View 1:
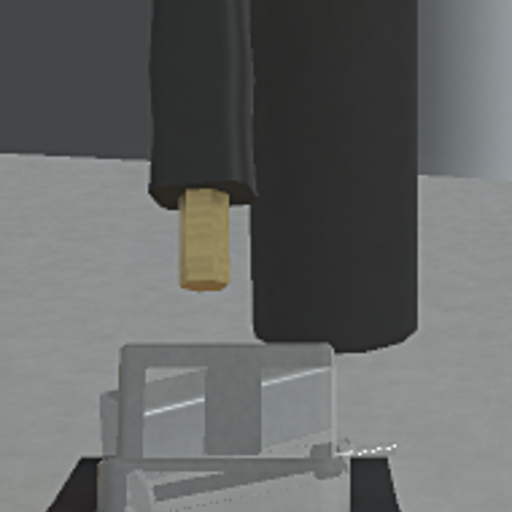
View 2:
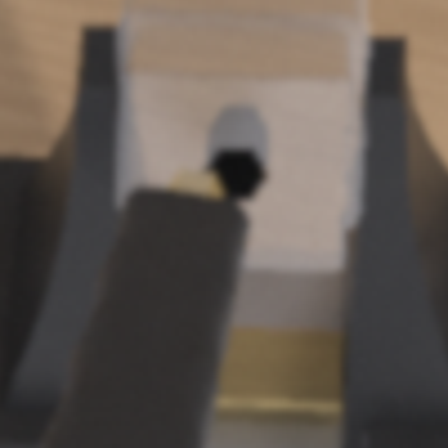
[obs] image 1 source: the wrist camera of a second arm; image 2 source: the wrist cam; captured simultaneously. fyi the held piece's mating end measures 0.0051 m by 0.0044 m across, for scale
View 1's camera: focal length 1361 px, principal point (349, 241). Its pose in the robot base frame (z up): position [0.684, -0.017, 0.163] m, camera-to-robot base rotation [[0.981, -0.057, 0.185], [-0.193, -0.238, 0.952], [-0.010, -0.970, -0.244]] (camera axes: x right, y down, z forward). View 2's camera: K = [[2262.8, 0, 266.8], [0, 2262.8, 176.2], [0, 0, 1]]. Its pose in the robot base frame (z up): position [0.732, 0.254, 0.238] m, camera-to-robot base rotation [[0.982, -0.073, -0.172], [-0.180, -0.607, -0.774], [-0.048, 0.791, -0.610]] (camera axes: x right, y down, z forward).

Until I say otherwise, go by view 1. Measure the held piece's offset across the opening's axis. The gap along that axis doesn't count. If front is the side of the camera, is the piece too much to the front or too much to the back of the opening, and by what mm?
Too much to the back, 1.8 mm.
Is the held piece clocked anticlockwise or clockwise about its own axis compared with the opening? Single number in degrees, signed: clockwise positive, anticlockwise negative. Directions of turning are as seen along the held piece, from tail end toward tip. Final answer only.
7
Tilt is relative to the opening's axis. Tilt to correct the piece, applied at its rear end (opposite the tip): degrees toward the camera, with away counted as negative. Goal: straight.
4°
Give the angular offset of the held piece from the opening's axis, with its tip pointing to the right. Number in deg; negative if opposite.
2
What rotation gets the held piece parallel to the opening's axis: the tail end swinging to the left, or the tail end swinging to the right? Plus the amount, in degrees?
Right, 2 degrees
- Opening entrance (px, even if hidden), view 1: (234, 356)
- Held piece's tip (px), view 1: (204, 286)
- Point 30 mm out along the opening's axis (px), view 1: (239, 59)
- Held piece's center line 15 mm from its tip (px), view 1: (202, 142)
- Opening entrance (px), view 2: (235, 174)
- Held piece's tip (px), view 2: (194, 194)
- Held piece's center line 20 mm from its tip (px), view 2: (167, 297)
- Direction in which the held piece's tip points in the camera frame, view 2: [0.07, -0.37, 0.93]
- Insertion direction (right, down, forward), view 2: [0.03, -0.43, 0.90]
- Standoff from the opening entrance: 7.1 mm
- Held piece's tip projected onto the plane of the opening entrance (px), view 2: (199, 157)
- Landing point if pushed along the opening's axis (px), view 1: (203, 358)
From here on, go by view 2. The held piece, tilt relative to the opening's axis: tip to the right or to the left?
Right
